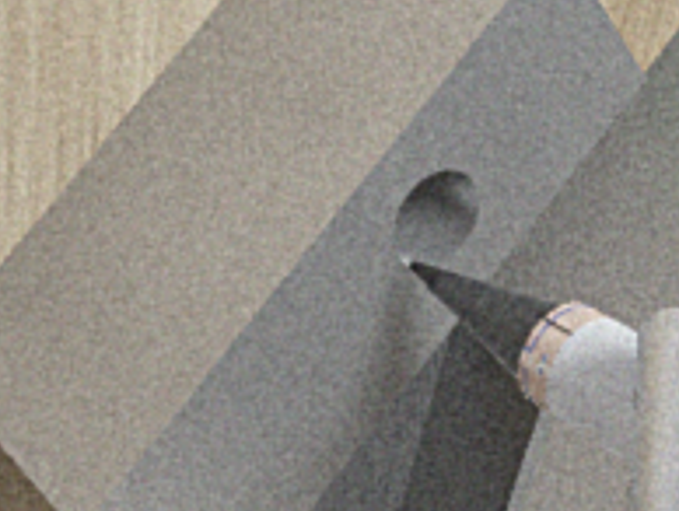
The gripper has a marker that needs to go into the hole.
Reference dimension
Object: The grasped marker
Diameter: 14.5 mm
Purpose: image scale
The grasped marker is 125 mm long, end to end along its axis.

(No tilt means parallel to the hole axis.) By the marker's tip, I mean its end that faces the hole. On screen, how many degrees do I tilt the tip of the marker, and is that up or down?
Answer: 3°, up
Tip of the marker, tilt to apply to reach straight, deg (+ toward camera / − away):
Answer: 5°
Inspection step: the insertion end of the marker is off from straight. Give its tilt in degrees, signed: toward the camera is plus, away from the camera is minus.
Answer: -5°
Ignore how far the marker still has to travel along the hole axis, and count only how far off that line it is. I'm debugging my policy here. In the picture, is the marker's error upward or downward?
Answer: Downward
